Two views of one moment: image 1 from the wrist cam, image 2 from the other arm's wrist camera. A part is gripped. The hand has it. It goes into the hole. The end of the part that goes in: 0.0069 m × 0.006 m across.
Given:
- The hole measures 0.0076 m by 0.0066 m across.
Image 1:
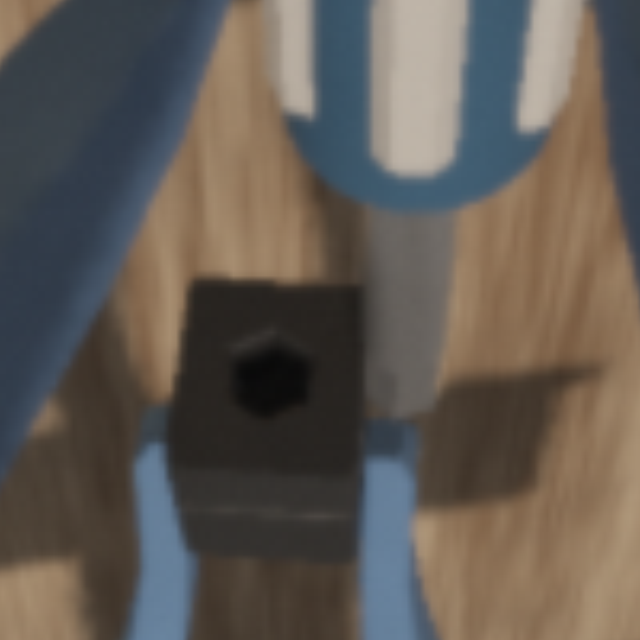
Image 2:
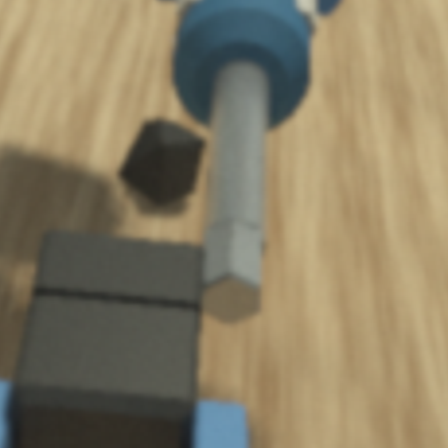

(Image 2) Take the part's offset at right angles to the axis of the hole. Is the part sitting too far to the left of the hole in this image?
No
